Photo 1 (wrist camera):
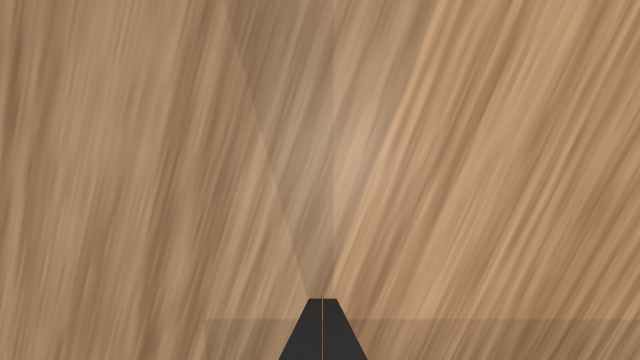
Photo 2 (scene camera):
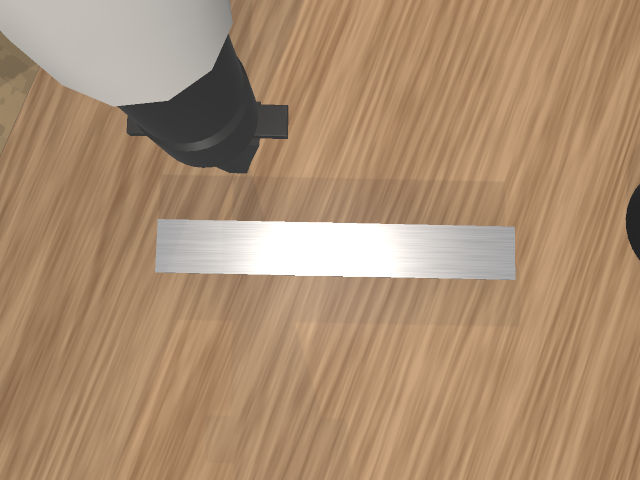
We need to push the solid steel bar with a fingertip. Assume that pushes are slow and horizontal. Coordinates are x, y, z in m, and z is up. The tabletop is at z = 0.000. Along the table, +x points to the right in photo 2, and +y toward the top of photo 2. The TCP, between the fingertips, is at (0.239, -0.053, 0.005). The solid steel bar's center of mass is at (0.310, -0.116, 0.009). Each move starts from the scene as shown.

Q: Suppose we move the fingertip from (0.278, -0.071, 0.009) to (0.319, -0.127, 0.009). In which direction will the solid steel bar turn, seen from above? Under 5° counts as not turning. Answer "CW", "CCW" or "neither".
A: neither

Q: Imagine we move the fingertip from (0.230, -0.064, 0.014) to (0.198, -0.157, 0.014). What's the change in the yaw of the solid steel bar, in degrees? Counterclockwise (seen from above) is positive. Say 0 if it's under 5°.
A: 24

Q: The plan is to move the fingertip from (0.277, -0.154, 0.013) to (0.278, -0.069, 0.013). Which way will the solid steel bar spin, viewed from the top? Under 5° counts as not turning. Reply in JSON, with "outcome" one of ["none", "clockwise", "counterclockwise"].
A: {"outcome": "clockwise"}

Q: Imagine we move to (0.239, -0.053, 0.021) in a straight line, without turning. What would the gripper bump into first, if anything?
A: Nothing

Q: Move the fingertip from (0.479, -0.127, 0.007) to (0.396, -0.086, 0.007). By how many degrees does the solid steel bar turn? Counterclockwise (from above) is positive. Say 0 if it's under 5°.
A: 9

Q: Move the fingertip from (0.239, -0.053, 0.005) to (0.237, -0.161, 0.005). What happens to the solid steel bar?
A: It slides, and turns counterclockwise by about 30° (seen from above).

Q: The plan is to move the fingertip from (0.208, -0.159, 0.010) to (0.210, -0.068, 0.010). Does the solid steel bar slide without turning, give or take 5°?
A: No.

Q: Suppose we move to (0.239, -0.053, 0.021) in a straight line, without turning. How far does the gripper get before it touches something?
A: All the way

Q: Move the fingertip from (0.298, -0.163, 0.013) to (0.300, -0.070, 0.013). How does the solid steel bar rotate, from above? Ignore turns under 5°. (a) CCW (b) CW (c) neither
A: b

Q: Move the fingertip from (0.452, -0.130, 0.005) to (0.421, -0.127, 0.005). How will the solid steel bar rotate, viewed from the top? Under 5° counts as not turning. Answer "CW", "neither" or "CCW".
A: neither

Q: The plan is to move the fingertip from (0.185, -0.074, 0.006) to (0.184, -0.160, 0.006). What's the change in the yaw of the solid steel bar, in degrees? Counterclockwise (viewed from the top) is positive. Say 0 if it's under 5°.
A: 24

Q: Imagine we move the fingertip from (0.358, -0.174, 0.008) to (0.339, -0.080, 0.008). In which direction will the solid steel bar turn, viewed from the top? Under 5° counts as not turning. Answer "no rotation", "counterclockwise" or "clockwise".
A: counterclockwise

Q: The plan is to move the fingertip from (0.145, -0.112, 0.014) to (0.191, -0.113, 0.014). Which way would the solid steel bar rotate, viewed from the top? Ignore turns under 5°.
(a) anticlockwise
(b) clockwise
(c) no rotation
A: c

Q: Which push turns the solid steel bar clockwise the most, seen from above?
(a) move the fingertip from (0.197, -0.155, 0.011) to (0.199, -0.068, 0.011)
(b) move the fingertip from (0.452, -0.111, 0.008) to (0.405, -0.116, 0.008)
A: (a)
